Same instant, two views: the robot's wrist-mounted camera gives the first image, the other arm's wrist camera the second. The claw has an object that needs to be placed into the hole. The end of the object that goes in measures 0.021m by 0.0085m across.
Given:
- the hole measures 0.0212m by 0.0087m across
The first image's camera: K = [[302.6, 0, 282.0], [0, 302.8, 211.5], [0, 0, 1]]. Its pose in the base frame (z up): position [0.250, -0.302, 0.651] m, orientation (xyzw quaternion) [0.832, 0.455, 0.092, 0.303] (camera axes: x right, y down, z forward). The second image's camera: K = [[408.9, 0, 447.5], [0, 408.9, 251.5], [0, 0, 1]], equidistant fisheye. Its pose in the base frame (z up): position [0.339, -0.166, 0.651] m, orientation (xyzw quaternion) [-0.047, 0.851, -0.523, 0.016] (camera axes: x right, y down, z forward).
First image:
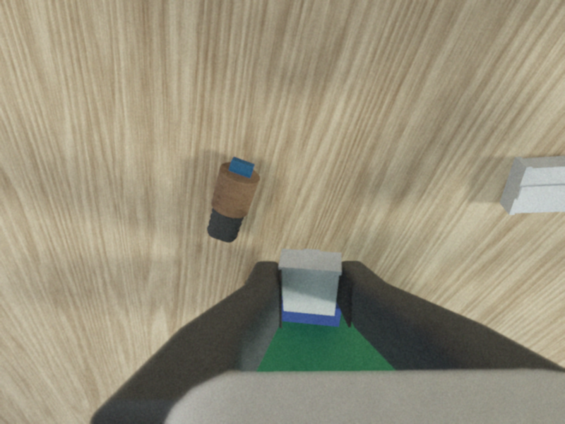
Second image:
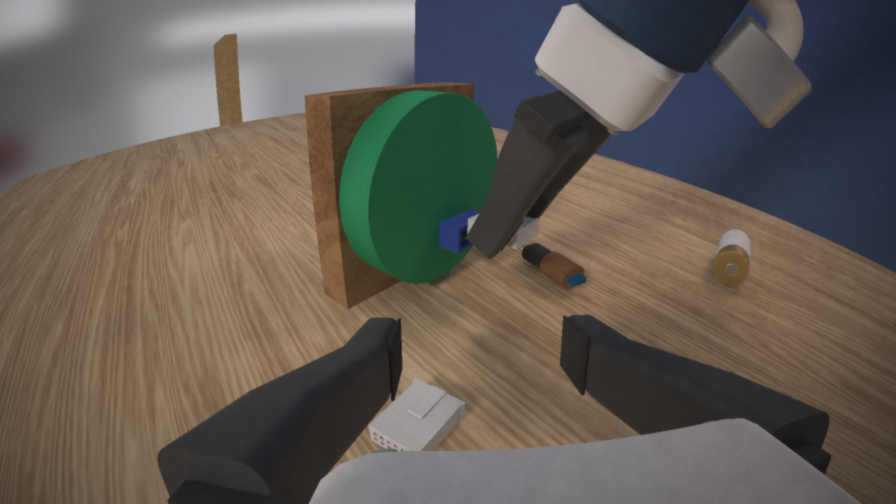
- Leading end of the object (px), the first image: (309, 304)
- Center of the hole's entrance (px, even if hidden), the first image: (311, 294)
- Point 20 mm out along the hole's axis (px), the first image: (313, 262)
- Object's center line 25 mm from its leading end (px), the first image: (310, 266)
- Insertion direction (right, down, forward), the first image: [0.01, 0.81, 0.59]
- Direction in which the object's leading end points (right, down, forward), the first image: [0.04, 0.77, 0.64]
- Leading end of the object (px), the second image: (479, 221)
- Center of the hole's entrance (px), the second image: (473, 233)
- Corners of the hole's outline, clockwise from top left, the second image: (461, 232), (485, 220), (484, 235), (460, 247)
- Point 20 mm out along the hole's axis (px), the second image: (505, 245)
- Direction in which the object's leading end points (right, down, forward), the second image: [-0.78, -0.24, 0.57]
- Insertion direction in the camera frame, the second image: [-0.77, -0.30, 0.56]
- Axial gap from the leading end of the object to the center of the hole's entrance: 2.6 mm
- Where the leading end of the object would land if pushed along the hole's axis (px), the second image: (475, 219)
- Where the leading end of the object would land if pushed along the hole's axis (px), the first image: (309, 308)
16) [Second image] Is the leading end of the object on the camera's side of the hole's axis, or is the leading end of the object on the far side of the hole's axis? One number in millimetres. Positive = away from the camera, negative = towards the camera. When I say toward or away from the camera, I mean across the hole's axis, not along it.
-3.0
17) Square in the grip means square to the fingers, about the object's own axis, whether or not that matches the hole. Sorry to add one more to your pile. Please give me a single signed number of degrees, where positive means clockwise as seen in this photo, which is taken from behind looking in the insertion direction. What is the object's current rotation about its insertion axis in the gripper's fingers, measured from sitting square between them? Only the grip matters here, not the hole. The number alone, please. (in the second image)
8
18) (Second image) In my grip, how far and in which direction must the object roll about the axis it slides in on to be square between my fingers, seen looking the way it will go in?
8° counterclockwise
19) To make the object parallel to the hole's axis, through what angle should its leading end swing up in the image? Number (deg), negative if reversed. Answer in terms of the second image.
4
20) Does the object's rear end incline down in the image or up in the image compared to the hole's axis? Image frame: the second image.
Up
